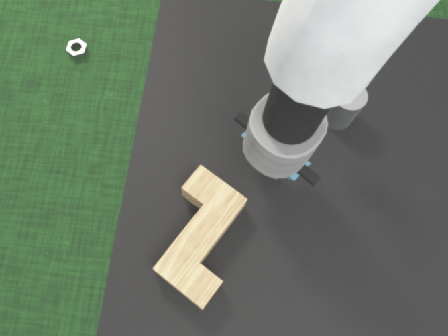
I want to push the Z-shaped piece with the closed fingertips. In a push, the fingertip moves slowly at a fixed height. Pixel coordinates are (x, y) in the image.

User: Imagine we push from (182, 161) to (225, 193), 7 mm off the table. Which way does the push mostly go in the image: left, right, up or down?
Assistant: right

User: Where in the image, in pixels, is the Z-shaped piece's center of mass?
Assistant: (201, 235)

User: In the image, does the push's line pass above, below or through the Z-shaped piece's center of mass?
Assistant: Above it

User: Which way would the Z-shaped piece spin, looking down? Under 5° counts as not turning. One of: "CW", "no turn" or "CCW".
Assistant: CW
